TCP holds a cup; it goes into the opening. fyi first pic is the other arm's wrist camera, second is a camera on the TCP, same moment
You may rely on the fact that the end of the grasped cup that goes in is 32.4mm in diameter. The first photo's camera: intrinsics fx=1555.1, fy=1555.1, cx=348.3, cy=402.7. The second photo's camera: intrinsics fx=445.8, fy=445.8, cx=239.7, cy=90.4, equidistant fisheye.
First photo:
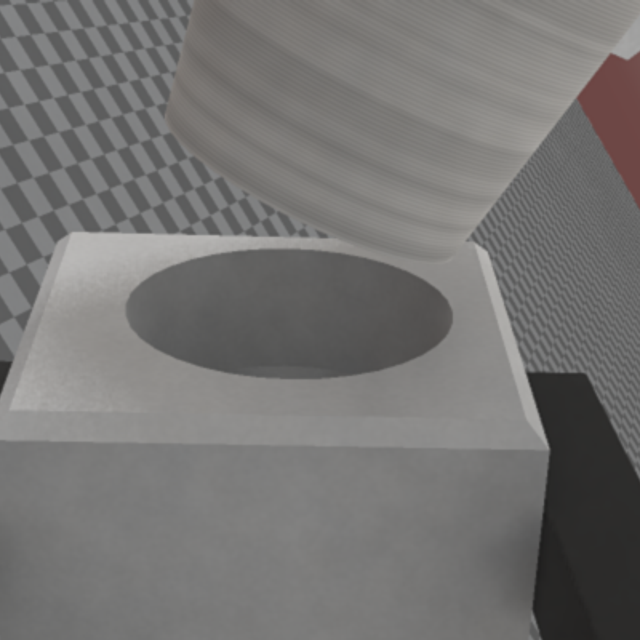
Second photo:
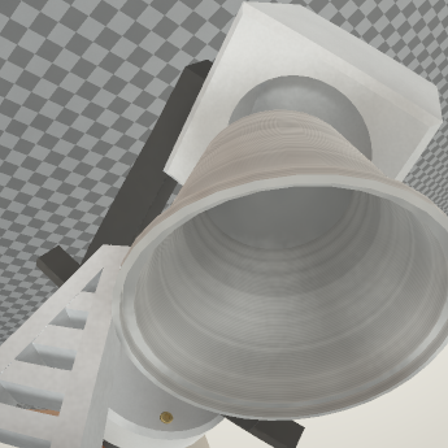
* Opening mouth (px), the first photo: (290, 307)
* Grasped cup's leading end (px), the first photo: (312, 183)
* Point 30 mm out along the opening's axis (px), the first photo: (296, 26)
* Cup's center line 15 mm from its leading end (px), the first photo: (377, 48)
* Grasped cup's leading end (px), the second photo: (277, 186)
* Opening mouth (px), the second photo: (295, 151)
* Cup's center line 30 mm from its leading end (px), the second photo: (291, 291)
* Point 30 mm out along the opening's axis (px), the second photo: (243, 203)
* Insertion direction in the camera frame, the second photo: [0.40, -0.17, 0.90]
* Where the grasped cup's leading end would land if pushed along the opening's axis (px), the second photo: (298, 163)
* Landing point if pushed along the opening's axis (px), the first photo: (308, 315)
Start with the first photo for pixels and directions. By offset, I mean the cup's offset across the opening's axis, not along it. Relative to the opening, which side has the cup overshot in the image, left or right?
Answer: Right
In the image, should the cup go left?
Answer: Yes
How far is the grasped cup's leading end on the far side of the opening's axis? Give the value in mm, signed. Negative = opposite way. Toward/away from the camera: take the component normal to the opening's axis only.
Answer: -2
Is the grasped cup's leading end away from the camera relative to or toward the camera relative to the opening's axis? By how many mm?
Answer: Toward, 2 mm
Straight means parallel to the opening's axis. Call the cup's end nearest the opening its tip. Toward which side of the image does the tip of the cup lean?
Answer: Left
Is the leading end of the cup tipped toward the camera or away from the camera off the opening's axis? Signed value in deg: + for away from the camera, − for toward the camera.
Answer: -4.2
